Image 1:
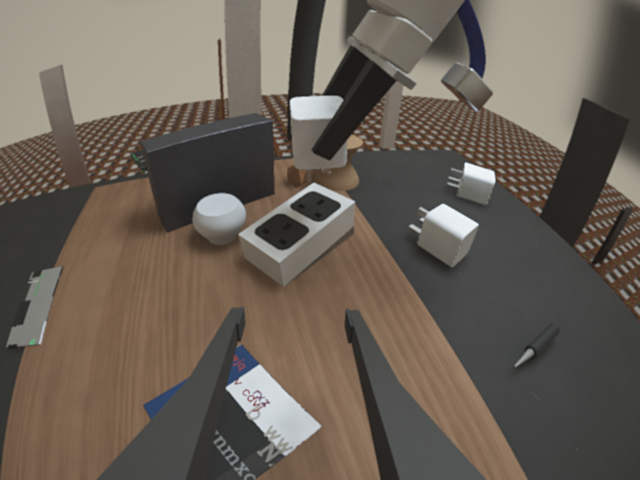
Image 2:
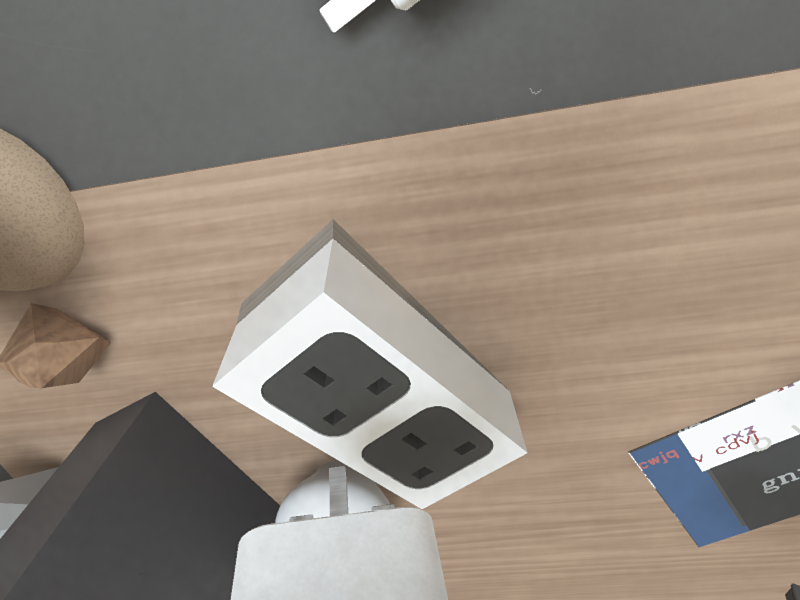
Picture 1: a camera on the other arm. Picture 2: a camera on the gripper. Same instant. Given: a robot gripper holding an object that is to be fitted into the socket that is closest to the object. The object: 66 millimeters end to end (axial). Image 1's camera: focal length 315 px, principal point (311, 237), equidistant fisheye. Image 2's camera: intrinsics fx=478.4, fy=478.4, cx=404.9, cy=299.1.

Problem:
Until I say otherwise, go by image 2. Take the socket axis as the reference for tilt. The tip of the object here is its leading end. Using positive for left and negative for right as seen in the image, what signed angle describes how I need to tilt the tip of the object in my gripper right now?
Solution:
-6°
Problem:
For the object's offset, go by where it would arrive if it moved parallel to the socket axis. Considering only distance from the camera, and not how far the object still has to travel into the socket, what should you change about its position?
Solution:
Move it farther from the camera
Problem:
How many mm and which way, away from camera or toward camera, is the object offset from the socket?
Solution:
4.2 mm toward the camera.
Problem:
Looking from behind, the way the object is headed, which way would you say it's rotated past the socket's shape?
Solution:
Clockwise.
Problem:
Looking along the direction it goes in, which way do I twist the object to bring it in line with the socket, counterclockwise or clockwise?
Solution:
Twist it 43° counterclockwise.
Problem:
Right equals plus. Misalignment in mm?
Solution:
4.1 mm
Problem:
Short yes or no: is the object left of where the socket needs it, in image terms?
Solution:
No
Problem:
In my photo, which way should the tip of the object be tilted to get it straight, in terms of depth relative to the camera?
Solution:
Toward the camera
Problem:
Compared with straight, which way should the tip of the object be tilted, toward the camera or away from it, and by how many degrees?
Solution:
Toward the camera, 2°
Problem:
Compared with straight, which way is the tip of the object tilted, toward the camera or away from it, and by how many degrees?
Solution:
Away from the camera, 2°
